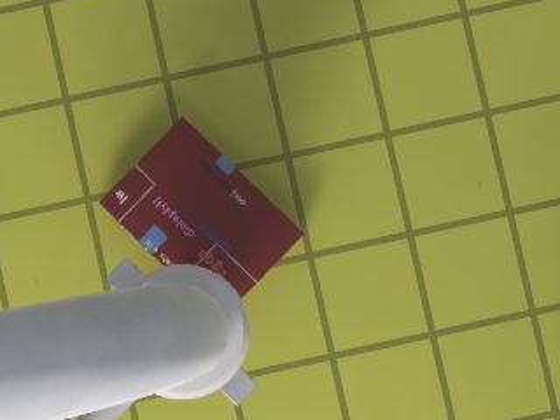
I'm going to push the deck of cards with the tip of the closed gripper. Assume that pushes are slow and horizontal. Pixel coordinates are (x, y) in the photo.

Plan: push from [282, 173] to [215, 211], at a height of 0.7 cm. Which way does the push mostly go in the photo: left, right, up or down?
left

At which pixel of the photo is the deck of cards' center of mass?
[201, 219]

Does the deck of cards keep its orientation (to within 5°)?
Yes
